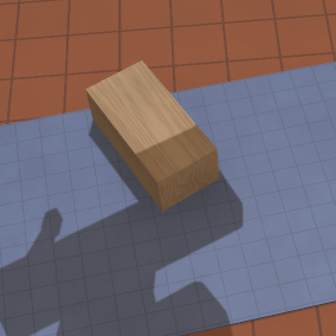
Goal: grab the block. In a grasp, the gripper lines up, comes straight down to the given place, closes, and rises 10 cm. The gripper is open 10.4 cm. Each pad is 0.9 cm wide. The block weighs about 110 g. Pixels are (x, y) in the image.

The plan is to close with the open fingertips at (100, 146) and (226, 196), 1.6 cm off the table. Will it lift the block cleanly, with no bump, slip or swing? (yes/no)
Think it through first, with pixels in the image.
Way in: clear.
The fingers overlap it by 2.0 cm from their tips.
They meet a corner or a slope.
That's too steep for friction to hold.
Answer: no
